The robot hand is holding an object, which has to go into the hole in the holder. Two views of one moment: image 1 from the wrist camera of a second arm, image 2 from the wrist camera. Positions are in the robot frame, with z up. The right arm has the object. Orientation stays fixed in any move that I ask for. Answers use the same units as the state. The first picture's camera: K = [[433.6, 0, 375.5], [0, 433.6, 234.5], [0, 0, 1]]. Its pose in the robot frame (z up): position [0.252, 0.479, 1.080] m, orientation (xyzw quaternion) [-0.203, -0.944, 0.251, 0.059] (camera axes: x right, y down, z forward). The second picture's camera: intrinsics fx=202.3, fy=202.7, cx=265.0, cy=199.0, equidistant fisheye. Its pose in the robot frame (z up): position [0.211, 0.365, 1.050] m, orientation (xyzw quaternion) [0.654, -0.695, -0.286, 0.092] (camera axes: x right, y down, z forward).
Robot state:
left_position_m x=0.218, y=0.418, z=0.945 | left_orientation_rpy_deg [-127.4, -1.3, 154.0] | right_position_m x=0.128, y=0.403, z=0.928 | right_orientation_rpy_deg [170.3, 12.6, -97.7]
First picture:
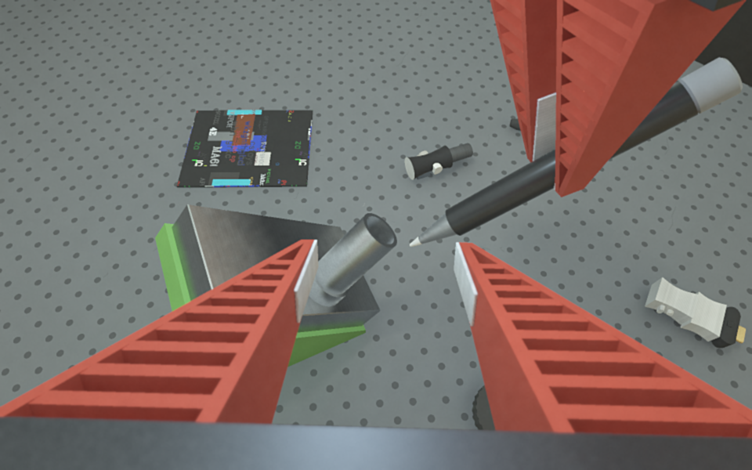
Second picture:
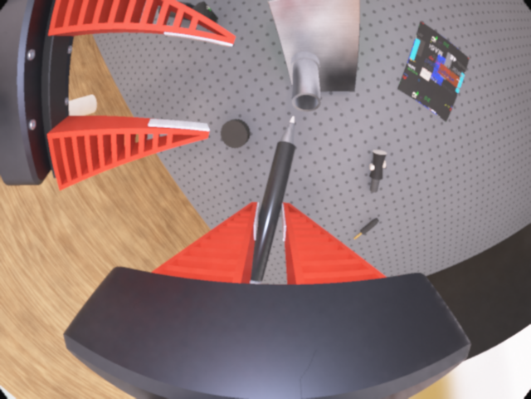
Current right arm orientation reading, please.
[170.3, 12.6, -97.7]

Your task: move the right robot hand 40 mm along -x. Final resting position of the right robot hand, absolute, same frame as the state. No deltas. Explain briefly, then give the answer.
Now at x=0.128, y=0.403, z=0.928
Move by x=-0.040, y=0.000, z=0.000
x: 0.128 - 0.040 = 0.088
y: 0.403 + 0.000 = 0.403
z: 0.928 + 0.000 = 0.928
=> x=0.088, y=0.403, z=0.928

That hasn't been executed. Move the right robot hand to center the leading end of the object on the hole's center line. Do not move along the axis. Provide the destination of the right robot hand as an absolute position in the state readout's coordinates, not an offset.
x=0.137, y=0.391, z=0.937
